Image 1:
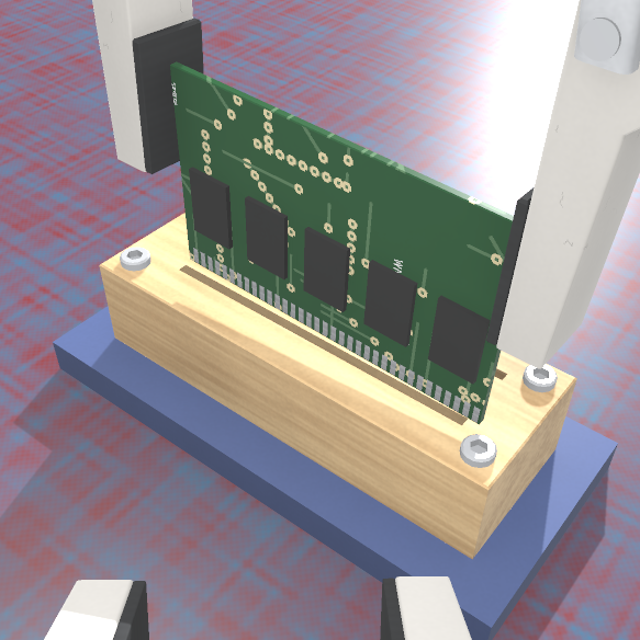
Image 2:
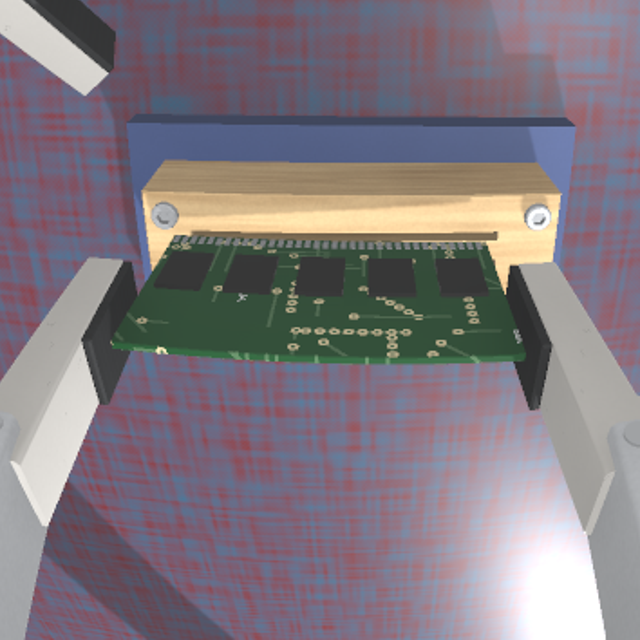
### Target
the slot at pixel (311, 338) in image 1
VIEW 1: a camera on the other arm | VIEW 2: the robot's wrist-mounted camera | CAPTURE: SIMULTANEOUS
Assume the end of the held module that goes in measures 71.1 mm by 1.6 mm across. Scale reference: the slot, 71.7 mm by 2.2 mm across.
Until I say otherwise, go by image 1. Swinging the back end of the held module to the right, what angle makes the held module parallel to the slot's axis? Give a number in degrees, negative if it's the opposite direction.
-1

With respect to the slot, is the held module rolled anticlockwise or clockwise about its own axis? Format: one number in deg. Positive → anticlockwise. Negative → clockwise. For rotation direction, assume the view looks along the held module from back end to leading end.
0

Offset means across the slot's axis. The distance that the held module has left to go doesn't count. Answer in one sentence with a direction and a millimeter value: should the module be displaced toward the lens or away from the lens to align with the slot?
It should be displaced 2.3 mm away from the lens.

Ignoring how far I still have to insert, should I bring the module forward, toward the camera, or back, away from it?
I should bring it back.

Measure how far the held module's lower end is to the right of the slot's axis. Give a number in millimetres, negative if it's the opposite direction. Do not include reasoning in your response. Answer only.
2.7

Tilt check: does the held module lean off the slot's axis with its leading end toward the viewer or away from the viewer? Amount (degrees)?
1° away
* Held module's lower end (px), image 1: [325, 333]
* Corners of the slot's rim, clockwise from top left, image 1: [181, 271], [189, 266], [463, 416], [457, 423]
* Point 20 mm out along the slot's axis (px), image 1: [311, 258]
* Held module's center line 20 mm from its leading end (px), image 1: [329, 253]
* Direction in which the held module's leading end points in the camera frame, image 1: [-0.07, 0.70, 0.71]
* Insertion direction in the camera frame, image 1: [-0.05, 0.72, 0.69]
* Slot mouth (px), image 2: [344, 237]
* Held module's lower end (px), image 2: [328, 243]
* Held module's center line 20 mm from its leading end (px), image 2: [322, 288]
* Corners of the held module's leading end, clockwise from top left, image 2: [181, 234], [479, 241], [479, 247], [181, 240]
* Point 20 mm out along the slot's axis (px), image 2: [343, 281]
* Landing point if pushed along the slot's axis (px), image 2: [328, 237]
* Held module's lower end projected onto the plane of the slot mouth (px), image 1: [325, 346]
